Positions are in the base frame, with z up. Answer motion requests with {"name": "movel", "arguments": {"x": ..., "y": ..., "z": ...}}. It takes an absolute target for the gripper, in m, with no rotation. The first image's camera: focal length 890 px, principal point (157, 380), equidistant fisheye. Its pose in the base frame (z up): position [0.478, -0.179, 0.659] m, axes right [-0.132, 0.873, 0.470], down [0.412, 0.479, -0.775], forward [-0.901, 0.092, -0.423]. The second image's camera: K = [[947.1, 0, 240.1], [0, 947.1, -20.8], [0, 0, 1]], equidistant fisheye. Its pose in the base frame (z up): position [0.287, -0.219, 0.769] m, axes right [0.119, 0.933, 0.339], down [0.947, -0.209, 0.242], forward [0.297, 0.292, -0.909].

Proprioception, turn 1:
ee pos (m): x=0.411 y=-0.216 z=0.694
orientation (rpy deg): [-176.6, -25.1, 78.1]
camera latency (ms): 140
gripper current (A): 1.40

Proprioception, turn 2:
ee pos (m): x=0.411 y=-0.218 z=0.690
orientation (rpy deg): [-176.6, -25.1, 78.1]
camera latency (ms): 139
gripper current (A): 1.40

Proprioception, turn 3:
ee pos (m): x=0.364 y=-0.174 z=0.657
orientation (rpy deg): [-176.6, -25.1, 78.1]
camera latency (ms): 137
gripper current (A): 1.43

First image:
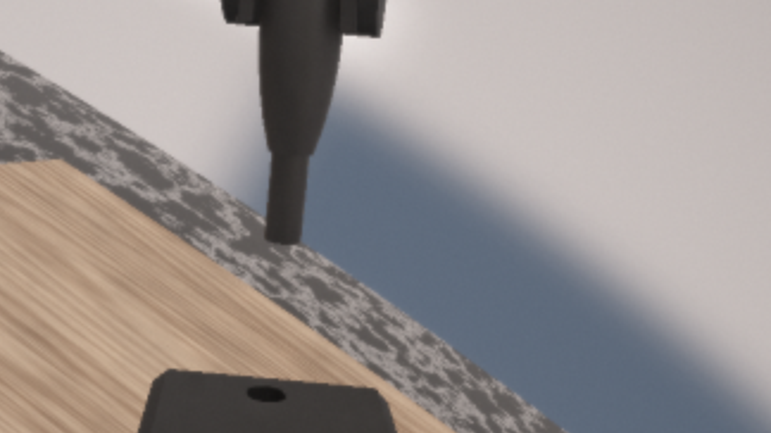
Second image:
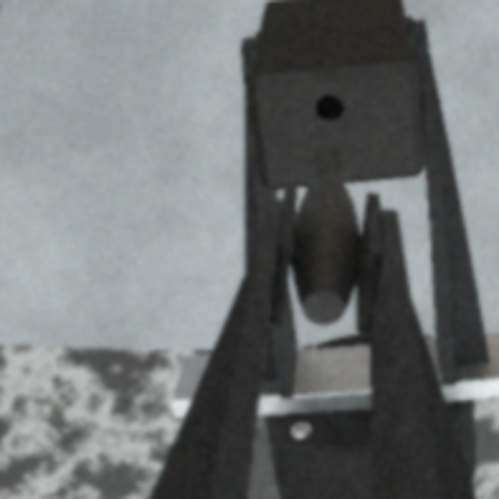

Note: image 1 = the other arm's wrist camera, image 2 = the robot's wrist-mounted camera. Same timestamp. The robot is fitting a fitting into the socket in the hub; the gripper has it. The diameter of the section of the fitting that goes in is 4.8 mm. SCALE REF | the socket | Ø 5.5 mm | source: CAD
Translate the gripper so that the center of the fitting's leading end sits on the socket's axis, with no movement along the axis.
{"name": "movel", "arguments": {"x": 0.364, "y": -0.174, "z": 0.657}}
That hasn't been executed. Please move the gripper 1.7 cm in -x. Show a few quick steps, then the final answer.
Now at x=0.364 y=-0.174 z=0.657
Move by x=-0.017 y=0.000 z=0.000
x: 0.364 - 0.017 = 0.347
y: -0.174 + 0.000 = -0.174
z: 0.657 + 0.000 = 0.657
So: {"name": "movel", "arguments": {"x": 0.347, "y": -0.174, "z": 0.657}}
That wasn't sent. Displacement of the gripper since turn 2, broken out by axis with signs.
x=-0.047 y=0.044 z=-0.033
